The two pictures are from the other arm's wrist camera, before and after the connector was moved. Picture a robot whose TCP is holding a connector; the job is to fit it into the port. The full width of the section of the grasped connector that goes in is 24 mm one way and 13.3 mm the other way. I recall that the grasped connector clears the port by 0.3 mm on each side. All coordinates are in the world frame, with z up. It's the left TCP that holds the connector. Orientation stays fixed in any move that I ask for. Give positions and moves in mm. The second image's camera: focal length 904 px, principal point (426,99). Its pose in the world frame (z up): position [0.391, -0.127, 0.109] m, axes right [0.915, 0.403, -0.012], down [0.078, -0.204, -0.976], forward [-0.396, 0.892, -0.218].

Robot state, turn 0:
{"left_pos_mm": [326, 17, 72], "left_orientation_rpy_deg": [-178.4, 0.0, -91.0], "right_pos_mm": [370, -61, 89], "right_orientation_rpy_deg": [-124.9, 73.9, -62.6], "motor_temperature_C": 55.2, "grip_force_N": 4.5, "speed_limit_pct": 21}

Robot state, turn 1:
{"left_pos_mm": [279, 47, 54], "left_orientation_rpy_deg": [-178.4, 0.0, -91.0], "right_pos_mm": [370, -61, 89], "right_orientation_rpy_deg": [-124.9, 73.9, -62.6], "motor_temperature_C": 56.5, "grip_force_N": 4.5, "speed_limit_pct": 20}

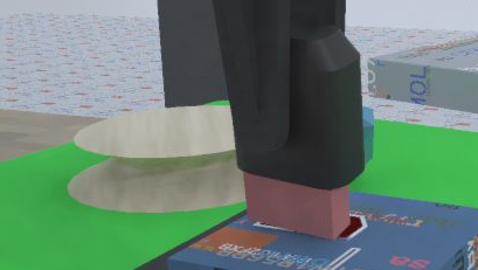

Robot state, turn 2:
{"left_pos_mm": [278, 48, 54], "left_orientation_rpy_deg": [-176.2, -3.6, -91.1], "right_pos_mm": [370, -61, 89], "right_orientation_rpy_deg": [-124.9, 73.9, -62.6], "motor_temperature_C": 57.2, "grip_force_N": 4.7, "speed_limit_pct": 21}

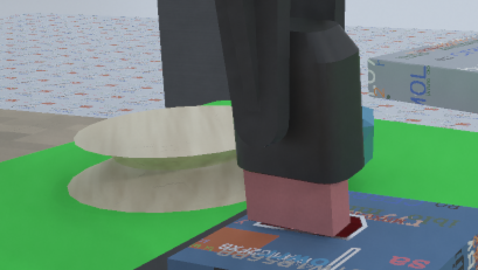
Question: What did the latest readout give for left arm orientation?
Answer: [-176.2, -3.6, -91.1]

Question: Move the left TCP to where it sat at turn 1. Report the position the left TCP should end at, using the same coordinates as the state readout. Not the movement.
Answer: [279, 47, 54]
